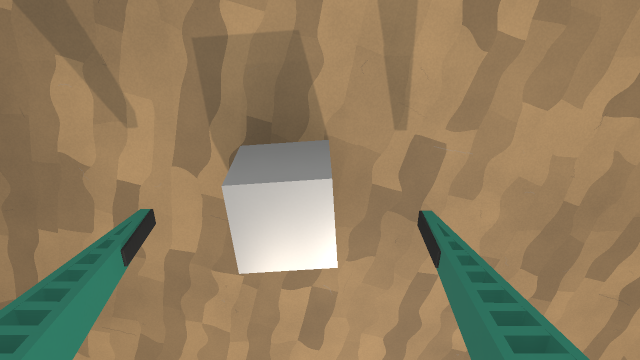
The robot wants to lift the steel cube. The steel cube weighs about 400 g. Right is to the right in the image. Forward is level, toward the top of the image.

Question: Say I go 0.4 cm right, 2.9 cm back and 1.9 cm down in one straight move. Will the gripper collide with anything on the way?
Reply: No.
